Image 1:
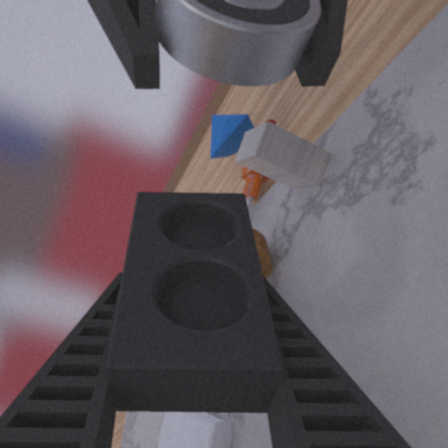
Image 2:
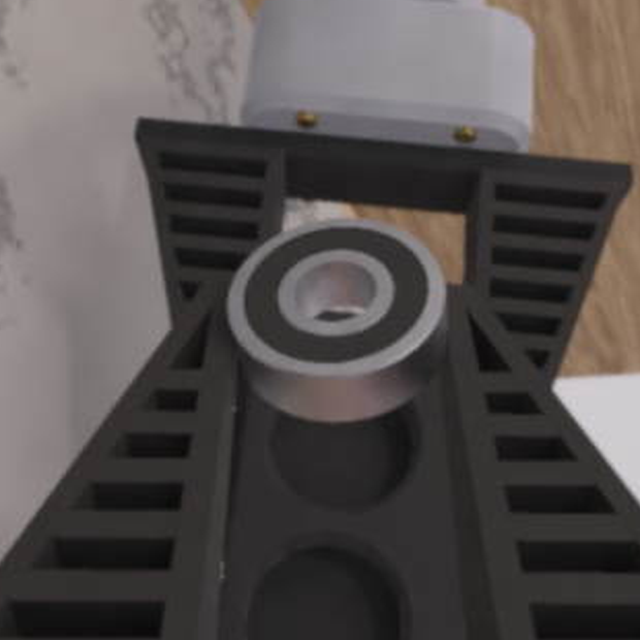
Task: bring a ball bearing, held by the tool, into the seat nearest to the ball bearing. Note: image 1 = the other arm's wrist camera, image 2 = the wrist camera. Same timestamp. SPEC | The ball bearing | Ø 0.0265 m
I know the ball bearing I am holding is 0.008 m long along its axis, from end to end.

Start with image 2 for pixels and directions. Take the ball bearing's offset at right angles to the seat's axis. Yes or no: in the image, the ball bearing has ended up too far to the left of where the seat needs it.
Yes
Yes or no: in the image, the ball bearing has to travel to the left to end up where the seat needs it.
No
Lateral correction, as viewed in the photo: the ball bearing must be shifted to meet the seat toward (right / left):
Right
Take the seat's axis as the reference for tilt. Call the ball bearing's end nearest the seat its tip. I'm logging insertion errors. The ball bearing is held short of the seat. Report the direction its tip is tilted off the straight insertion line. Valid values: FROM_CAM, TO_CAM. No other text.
TO_CAM
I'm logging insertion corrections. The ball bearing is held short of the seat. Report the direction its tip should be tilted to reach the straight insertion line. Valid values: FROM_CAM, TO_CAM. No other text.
FROM_CAM
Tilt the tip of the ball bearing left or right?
Left
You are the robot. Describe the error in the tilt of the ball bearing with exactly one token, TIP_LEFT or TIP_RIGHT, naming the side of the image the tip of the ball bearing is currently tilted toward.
TIP_RIGHT
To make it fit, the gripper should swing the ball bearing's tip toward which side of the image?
Left
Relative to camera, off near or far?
Near
